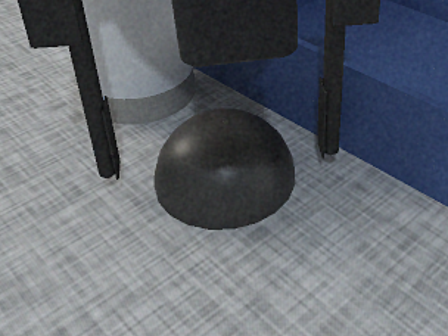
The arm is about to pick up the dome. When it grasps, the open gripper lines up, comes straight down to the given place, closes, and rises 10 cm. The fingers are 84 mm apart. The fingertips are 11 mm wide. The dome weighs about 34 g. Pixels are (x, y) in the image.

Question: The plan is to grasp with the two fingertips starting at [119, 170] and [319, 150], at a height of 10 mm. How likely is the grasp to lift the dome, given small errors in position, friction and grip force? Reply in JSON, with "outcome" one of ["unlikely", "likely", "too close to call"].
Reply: {"outcome": "too close to call"}
